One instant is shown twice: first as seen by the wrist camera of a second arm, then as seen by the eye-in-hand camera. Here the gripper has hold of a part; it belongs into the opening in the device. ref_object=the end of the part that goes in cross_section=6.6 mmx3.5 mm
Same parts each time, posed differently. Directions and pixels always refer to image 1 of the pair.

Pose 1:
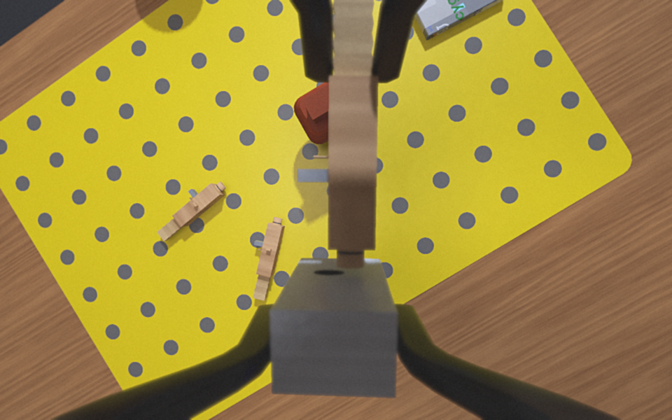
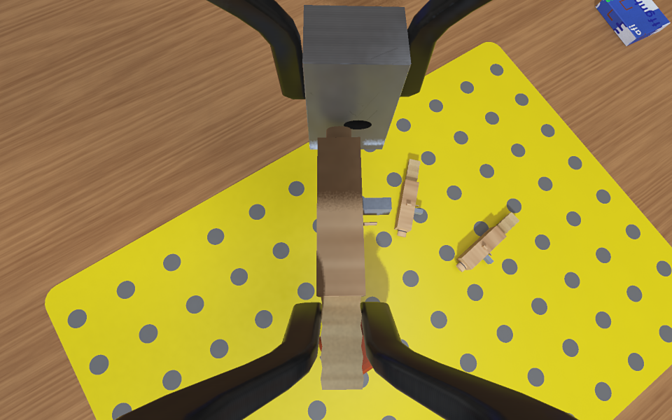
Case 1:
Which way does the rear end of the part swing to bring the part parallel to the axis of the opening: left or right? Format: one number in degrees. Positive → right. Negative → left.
0
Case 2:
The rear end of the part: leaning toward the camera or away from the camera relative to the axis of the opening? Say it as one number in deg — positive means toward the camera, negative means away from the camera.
-2
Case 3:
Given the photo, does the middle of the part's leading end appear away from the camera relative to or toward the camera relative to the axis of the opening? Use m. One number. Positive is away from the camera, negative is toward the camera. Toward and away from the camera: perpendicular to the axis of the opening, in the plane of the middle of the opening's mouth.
-0.0004
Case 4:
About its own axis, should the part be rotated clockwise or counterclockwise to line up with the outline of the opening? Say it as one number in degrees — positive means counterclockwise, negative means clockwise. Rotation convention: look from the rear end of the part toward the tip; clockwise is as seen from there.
-3
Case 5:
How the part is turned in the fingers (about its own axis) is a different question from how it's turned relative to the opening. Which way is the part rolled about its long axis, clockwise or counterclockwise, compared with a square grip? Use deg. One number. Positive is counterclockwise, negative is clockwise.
0

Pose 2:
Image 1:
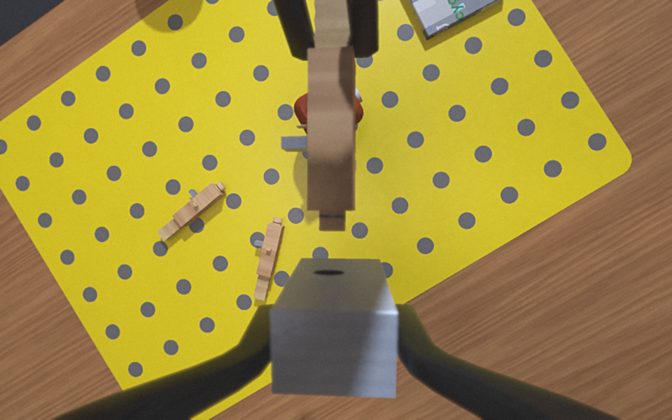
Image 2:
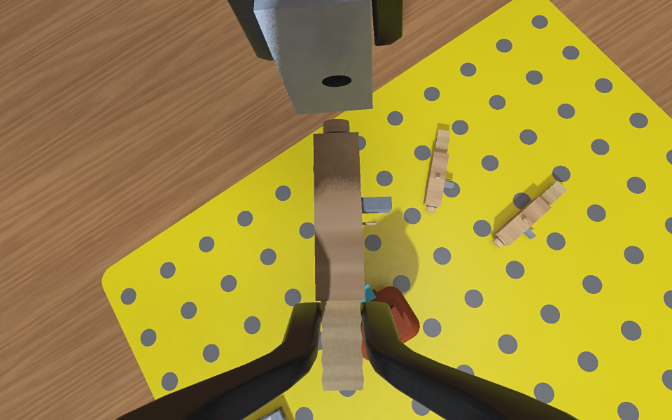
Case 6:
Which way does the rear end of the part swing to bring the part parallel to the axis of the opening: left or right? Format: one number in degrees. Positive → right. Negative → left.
0
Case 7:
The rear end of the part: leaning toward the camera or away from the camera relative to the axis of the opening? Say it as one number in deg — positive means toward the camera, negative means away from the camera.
-6
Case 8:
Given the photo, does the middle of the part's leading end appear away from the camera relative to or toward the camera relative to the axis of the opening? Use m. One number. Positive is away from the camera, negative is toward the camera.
0.0029
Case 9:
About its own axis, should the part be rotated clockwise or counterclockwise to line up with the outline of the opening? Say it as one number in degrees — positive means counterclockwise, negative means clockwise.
5
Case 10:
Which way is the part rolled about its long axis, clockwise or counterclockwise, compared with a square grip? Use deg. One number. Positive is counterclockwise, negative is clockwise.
1
